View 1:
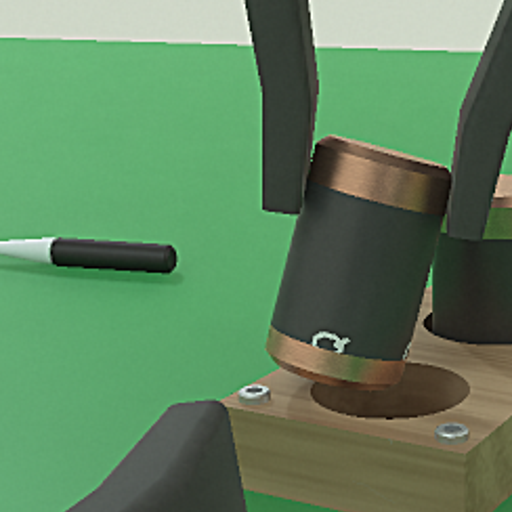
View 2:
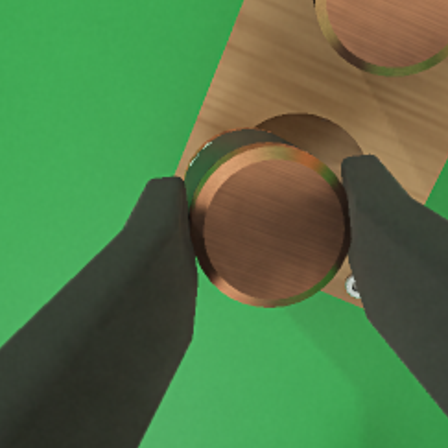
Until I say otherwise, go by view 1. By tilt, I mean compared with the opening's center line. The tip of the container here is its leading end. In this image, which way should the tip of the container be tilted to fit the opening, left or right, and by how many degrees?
Right, 15 degrees
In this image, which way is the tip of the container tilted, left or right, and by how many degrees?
Left, 15 degrees
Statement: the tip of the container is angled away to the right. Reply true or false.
false
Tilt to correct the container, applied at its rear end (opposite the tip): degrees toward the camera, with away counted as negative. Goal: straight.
8°
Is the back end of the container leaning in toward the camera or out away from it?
away
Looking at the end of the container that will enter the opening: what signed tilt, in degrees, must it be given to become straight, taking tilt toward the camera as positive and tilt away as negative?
-8°
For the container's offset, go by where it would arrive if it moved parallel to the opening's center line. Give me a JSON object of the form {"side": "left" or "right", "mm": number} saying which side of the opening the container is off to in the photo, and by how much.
{"side": "left", "mm": 11.8}
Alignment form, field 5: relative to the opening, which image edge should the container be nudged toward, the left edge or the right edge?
Right edge
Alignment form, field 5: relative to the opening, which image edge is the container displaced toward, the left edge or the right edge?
Left edge
